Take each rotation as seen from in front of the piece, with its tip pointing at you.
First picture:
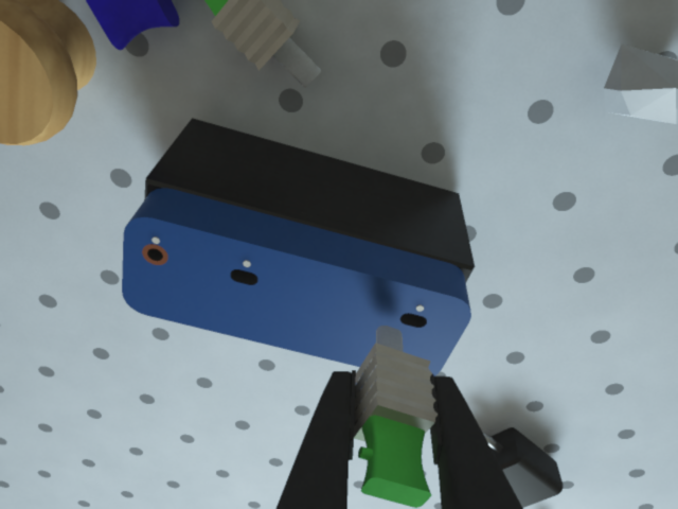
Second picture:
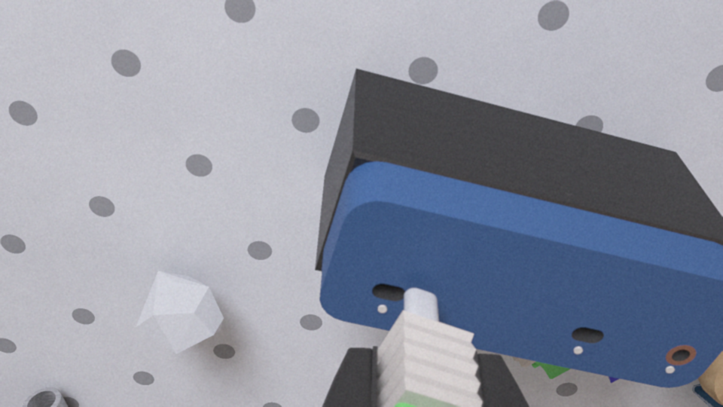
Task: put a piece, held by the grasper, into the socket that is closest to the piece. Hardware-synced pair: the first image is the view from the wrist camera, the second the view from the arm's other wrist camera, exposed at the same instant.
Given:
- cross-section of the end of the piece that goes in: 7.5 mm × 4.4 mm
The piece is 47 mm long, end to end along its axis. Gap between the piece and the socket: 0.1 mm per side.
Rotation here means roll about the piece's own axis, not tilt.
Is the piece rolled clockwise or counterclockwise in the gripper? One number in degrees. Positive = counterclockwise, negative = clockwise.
+21
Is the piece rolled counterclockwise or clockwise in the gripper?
counterclockwise
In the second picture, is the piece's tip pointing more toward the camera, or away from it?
away
